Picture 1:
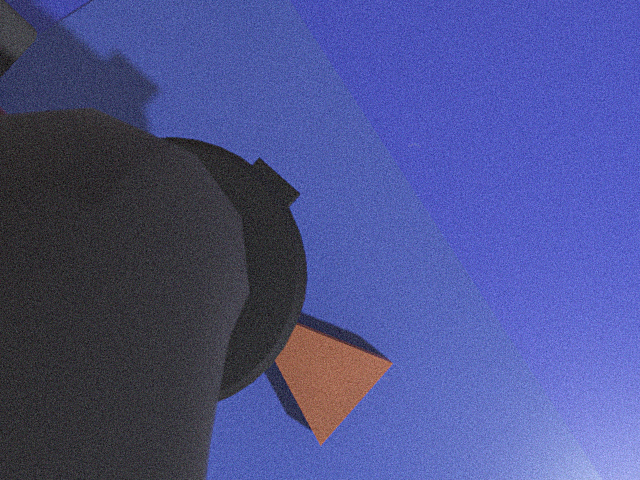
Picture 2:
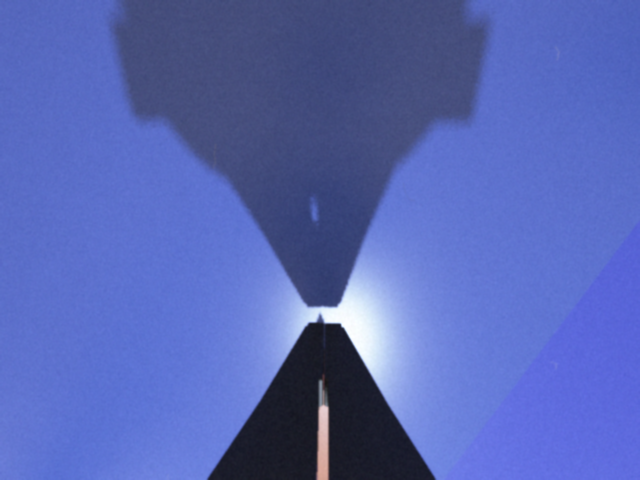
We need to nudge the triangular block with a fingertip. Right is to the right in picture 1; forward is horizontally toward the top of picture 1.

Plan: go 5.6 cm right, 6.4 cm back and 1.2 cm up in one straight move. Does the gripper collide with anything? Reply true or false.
true
